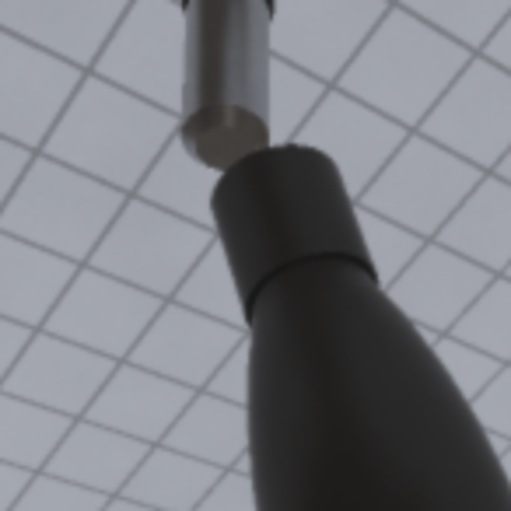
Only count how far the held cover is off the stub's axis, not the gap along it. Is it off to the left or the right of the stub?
right

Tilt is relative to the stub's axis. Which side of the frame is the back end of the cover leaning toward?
Right

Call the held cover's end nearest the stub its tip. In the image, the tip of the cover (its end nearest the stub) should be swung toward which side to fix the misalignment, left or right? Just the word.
right

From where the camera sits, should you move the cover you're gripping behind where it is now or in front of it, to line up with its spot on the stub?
Behind

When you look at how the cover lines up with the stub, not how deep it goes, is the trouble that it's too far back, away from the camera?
No

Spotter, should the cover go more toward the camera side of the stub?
No

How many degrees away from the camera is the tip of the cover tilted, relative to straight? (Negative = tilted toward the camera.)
-2°

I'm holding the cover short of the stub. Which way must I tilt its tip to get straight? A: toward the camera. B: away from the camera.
B

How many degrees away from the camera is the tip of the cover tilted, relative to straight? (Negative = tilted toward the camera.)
-2°
